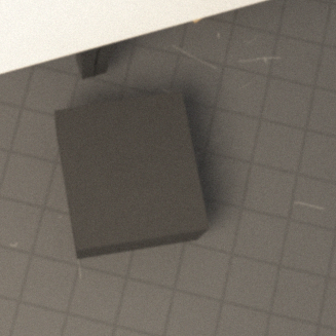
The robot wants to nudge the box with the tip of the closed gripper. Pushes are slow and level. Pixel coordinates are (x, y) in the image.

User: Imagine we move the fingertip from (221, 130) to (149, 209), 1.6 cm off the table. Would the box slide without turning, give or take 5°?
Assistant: No
